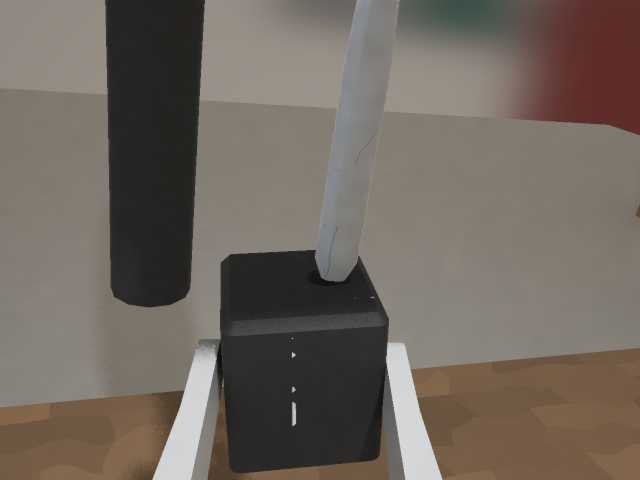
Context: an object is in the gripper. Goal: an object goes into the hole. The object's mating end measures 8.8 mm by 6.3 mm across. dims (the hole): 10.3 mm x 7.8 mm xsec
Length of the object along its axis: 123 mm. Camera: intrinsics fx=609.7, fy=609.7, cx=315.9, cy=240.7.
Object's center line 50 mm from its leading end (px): (374, 25)
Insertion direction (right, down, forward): [-0.01, 0.91, 0.41]
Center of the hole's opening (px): (330, 276)
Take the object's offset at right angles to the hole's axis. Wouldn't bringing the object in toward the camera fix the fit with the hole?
No
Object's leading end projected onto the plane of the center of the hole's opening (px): (332, 286)
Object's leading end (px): (333, 277)
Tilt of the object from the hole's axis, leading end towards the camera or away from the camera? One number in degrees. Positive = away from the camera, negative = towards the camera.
-4
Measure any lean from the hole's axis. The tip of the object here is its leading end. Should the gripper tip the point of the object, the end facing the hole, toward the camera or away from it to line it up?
Away from it
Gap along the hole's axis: 0.0022 m
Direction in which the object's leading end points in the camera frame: [-0.14, 0.93, 0.35]
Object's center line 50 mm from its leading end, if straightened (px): (339, 23)
